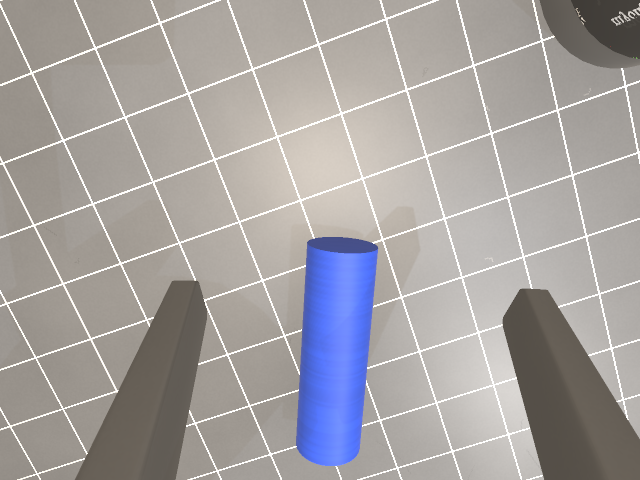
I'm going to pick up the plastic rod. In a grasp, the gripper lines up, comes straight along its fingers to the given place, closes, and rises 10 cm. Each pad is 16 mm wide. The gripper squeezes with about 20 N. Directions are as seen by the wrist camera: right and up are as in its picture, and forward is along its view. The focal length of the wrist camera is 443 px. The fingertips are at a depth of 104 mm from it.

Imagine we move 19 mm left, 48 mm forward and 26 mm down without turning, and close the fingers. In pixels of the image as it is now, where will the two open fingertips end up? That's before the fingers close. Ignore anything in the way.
(186, 354) and (396, 358)

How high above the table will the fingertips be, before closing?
5 mm

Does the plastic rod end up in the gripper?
Yes

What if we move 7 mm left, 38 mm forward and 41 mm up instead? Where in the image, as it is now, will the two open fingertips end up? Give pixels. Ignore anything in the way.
(212, 153) and (438, 159)
